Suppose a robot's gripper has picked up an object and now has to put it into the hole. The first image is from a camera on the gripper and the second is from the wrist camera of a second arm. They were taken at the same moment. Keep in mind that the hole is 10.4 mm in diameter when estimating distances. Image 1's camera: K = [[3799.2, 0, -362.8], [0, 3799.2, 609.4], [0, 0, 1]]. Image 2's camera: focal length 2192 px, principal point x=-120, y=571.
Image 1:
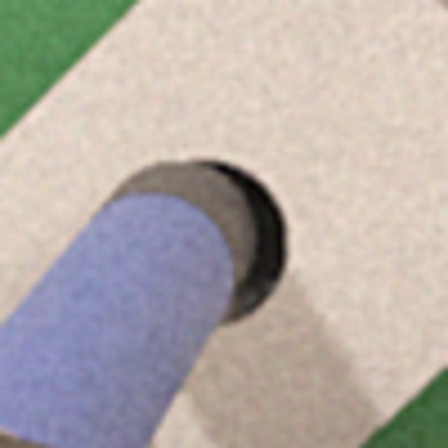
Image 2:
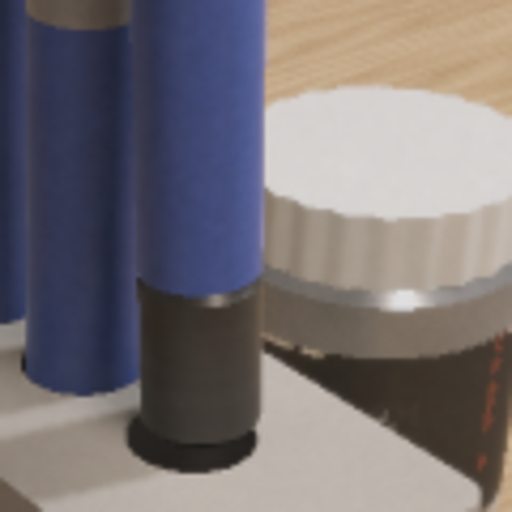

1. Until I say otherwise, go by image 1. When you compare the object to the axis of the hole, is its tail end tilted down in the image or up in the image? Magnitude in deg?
3 deg down
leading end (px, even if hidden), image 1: x=178, y=235
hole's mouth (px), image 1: x=203, y=244
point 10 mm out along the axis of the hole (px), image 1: x=187, y=264
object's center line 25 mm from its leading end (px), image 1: x=124, y=311
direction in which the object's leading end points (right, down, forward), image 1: [0.25, -0.26, 0.93]
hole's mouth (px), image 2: x=191, y=437
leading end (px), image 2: x=200, y=423
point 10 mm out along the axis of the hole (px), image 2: x=196, y=326
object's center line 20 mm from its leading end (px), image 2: x=199, y=191
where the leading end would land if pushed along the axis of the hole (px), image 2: x=200, y=427
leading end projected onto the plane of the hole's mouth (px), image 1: x=178, y=234

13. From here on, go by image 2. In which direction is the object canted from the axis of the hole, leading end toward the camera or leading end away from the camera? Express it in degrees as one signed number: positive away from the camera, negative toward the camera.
-1
